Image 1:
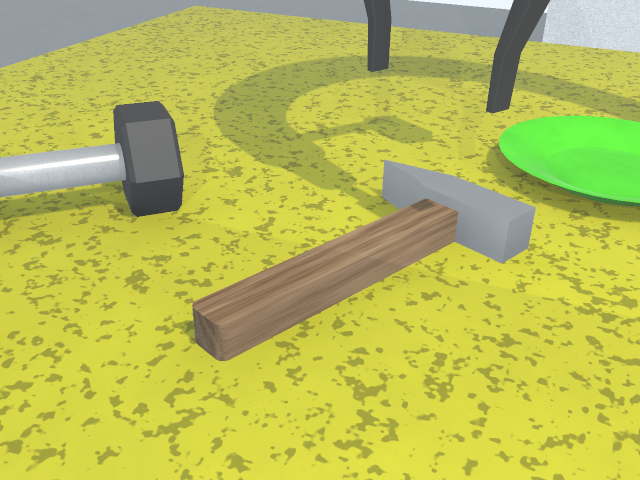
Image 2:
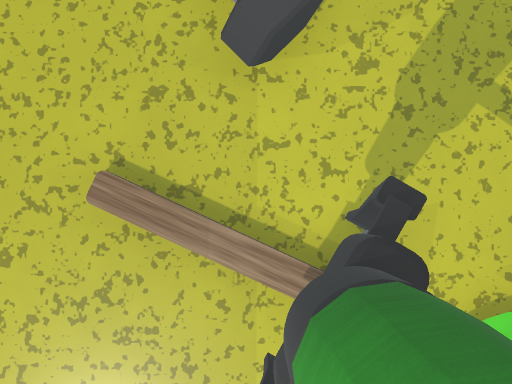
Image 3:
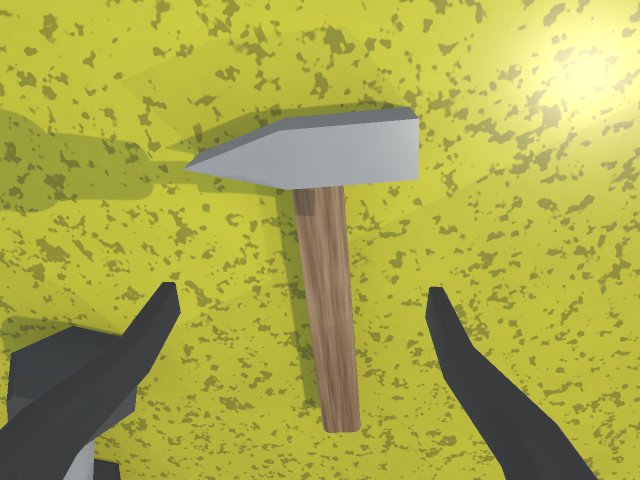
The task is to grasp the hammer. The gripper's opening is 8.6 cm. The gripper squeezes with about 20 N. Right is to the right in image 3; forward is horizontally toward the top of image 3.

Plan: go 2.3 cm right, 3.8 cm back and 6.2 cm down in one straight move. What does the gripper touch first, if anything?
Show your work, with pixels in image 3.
Path of the gripper's tip: [301, 300] to [355, 291]
Height above the table: 9.6 cm to 3.4 cm
Nothing is in the way.
Answer: Nothing
